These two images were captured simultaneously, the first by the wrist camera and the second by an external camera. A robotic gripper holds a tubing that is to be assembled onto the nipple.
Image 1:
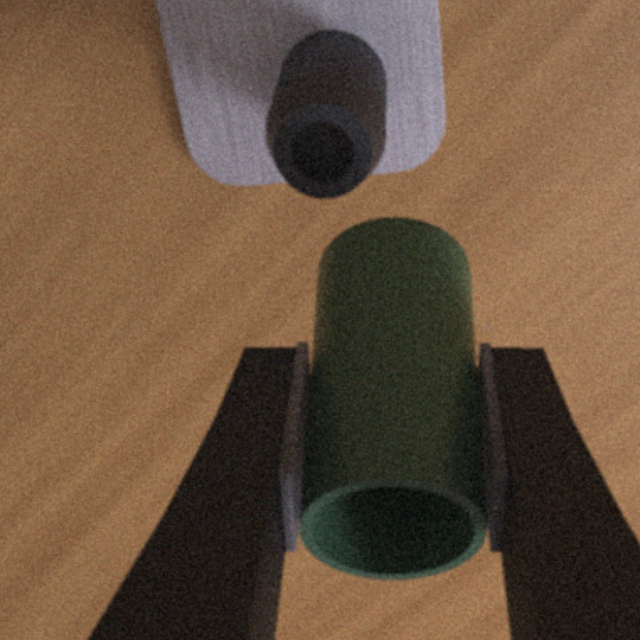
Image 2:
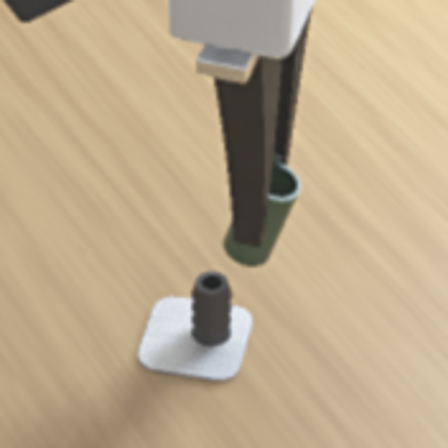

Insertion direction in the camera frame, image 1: [0.01, -0.59, 0.80]
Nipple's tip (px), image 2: (211, 282)
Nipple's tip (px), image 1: (322, 152)
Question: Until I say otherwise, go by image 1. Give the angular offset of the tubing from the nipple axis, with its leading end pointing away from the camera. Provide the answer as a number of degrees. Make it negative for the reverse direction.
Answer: -16
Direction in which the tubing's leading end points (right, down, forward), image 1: [0.01, -0.79, 0.61]
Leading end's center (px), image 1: (394, 275)
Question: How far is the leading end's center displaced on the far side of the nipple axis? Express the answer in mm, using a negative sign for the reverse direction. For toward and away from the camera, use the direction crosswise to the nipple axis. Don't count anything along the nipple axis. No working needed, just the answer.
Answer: 10.4
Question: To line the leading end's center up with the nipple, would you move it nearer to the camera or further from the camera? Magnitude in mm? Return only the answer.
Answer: 10.4 mm nearer
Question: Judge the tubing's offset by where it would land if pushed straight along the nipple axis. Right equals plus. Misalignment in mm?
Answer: 10.5 mm
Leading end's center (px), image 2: (246, 248)
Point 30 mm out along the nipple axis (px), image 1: (306, 253)
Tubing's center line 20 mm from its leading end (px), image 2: (261, 214)
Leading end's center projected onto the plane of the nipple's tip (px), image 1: (394, 231)
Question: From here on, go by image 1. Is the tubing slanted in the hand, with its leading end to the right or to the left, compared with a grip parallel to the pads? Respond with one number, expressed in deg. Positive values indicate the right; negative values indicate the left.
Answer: 0
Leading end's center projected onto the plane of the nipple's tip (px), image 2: (246, 272)
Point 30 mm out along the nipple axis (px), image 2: (212, 226)
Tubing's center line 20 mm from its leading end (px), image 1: (393, 393)
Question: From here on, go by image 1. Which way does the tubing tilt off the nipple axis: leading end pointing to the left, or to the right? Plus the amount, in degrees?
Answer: 1° left
